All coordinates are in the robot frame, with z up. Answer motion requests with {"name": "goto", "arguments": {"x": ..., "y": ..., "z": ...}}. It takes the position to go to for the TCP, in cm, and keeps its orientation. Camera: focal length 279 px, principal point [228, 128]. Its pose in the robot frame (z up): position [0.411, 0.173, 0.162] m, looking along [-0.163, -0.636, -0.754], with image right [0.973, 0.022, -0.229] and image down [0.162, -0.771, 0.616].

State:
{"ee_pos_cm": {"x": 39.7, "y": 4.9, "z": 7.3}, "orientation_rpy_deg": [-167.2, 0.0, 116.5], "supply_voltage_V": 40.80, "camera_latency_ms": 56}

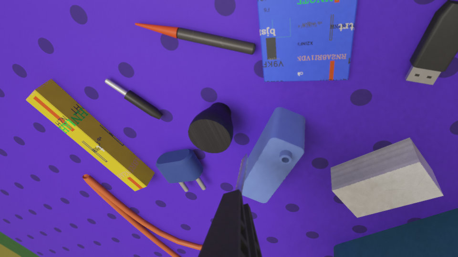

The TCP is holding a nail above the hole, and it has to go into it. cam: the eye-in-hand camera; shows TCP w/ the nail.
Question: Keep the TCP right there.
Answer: {"name": "goto", "arguments": {"x": 39.7, "y": 4.9, "z": 7.3}}
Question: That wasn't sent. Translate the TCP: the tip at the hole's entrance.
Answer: {"name": "goto", "arguments": {"x": 42.1, "y": 4.9, "z": 7.3}}
